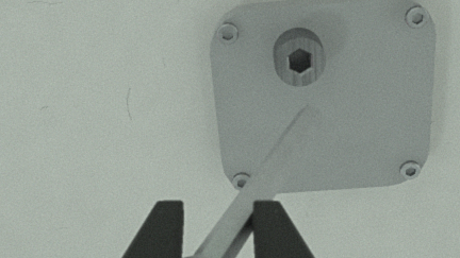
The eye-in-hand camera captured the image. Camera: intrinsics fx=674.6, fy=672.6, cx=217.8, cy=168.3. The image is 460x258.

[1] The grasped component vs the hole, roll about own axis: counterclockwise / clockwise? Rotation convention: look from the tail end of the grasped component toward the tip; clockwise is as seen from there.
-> counterclockwise
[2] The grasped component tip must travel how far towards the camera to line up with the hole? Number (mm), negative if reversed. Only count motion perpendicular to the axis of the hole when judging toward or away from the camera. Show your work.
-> Tip at (311, 116), hole at (300, 62)
Gap along the axis ≈ 21.6 mm
Pushed straight in, it lands at (303, 81)
Its miss has a component of 19.6 px away from the camera
Scale that way ≈ 3.57 px/mm
Offset = 19.6 / 3.57 = 5.5 mm
Answer: 5.5
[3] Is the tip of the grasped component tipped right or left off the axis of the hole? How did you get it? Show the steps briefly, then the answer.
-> Tip at (311, 116)
50 mm back along its center line: (232, 230)
If it were straight, that would be at (336, 239)
The difference has a component of 101.2 px left
At about 5.76 px/mm, that's 101.2 / 5.76 = 17.6 mm
Its tail end leans asin(17.6 / 50) = 21° that way, so its tip points right
Answer: right
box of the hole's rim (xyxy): [288, 51, 311, 73]
